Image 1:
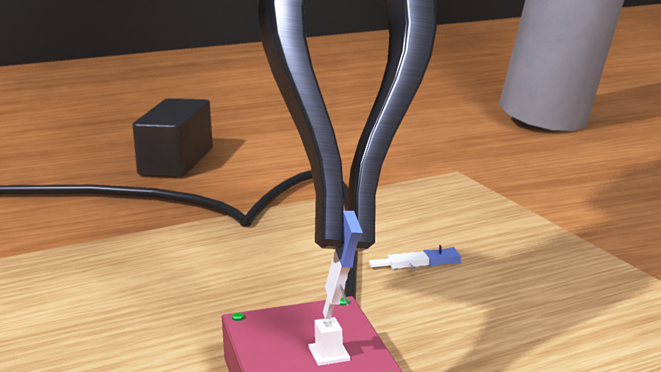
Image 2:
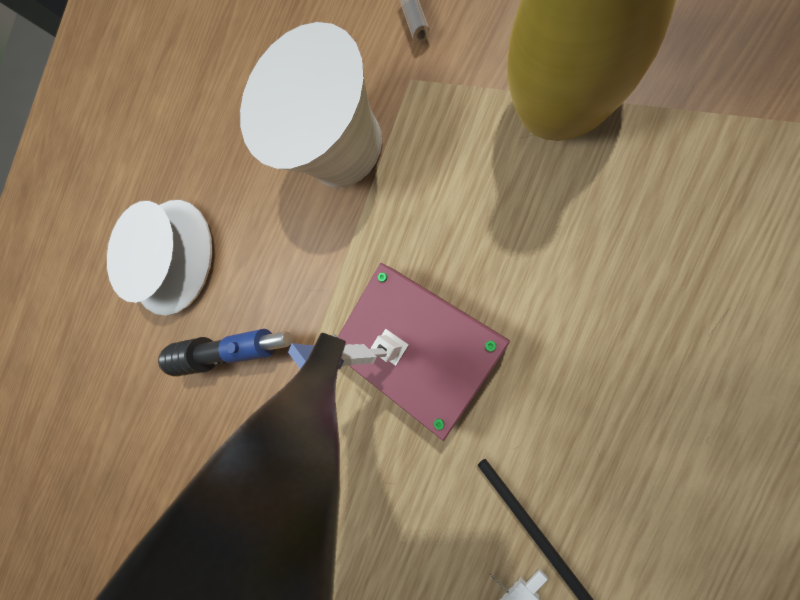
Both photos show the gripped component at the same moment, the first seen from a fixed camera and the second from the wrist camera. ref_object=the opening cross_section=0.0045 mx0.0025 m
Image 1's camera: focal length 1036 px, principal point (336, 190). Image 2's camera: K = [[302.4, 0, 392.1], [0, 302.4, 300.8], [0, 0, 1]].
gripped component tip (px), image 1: (326, 315)
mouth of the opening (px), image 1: (328, 324)
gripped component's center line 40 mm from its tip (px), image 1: (351, 224)
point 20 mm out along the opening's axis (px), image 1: (326, 270)
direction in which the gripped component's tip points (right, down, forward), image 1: [-0.21, 0.80, 0.56]
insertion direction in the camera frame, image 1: [0.02, 0.94, 0.35]
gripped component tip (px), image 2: (383, 352)
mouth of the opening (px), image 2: (381, 348)
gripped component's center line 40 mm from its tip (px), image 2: (301, 357)
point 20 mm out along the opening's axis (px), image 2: (361, 353)
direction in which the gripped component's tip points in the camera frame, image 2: [0.65, 0.09, 0.76]
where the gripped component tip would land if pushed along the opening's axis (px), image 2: (385, 352)
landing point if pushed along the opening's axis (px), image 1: (326, 321)
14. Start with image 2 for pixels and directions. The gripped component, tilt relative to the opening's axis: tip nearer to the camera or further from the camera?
nearer
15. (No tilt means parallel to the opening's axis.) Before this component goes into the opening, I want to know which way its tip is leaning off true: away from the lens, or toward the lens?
Toward the lens
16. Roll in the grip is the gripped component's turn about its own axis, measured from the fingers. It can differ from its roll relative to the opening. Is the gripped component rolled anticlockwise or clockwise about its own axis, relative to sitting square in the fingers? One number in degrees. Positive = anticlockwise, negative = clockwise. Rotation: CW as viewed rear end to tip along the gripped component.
1
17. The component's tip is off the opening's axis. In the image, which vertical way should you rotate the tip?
Up
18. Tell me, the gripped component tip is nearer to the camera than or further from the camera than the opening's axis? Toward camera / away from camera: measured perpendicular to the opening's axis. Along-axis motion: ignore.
nearer
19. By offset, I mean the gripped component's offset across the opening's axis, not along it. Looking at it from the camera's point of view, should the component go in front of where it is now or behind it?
behind
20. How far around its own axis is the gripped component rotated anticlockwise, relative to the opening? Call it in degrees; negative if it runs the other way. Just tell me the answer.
0
